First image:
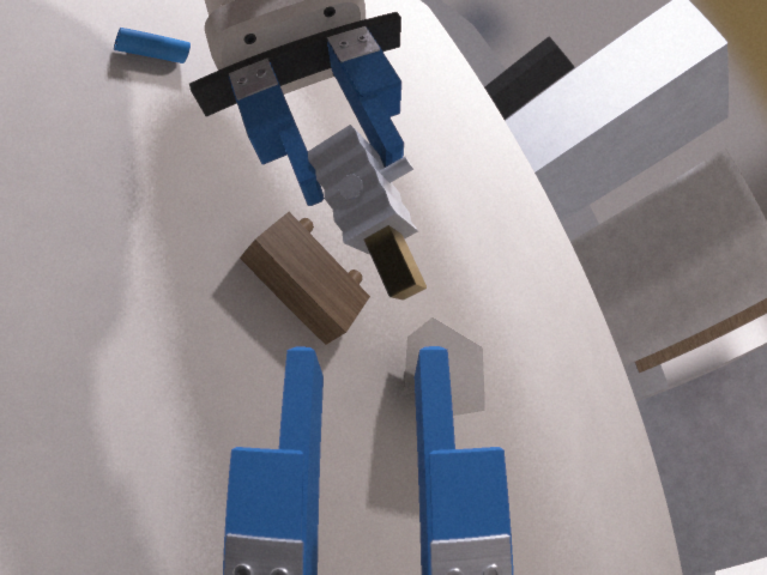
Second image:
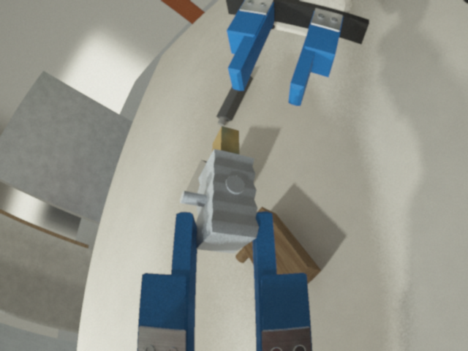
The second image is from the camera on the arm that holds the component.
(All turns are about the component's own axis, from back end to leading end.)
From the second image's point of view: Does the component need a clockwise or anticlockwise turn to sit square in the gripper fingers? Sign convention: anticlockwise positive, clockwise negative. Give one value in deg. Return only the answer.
22

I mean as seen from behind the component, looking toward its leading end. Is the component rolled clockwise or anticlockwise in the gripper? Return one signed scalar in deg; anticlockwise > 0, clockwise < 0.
-22

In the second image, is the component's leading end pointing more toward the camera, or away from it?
away
